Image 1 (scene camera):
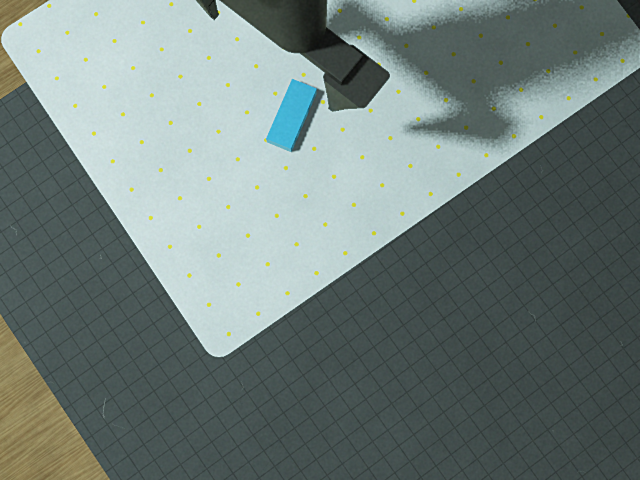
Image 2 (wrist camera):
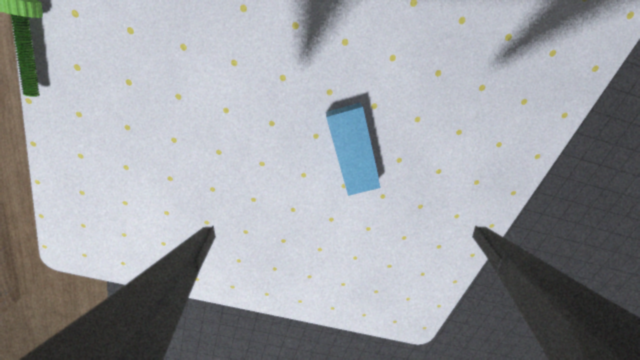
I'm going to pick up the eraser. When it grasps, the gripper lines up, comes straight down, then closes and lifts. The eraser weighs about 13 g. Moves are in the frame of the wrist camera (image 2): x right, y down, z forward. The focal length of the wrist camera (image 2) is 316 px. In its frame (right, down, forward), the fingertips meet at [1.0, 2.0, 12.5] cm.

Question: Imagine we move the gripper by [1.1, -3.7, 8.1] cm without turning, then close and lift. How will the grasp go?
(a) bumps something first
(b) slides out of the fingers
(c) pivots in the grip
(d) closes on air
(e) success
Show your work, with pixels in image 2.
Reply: Open fingertips: [273, 154] and [429, 154]
Their height above the table: 0.9 cm
Way in: clear.
The fingers overlap it by 0.4 cm from their tips.
Width at the pads: 2.4 cm
Once gripped, the pads press on it about 15° from head-on.
Weight: about 13 g
Center of mass: [353, 151], 0.2 cm horizontally from the middle of where it's gripped
The pads can hold that.
Answer: e
